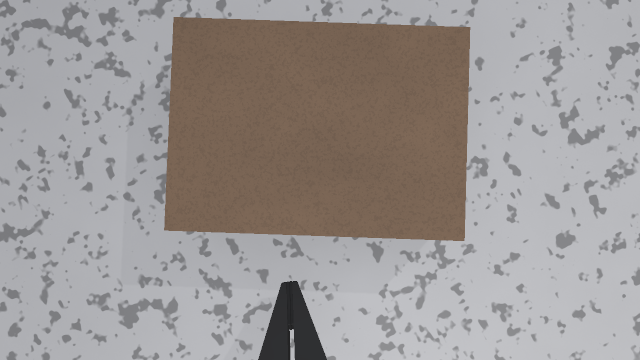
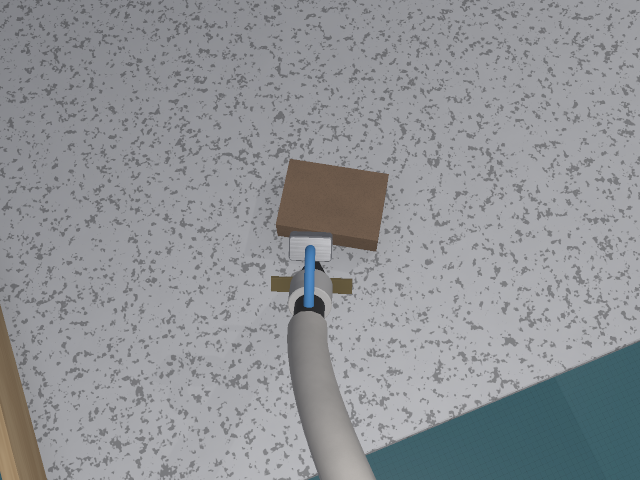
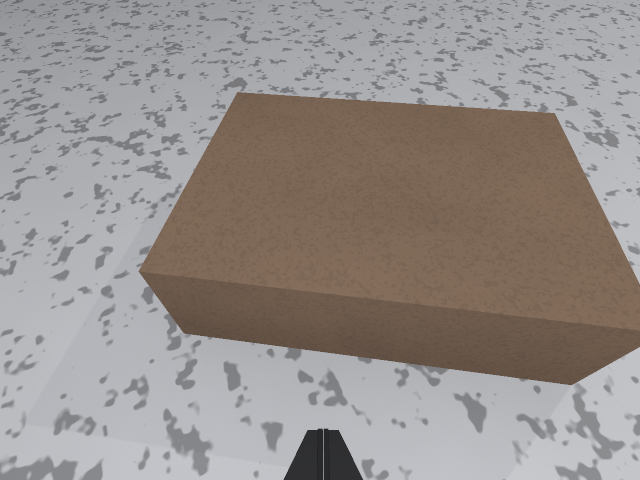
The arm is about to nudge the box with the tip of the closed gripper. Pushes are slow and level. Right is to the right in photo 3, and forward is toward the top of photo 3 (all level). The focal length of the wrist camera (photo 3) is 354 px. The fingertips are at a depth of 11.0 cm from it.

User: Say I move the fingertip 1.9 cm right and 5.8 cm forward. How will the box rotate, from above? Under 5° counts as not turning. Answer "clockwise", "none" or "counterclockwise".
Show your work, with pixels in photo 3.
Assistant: The push goes from (323, 439) to (368, 280).
In photo 3, it goes mostly up.
The center of mass is at (379, 217). Projected to the push's height, it's at (377, 230).
The push's line passes through the center of mass.
Pushing up, through the center of mass, slides it with almost no turn.
Answer: none
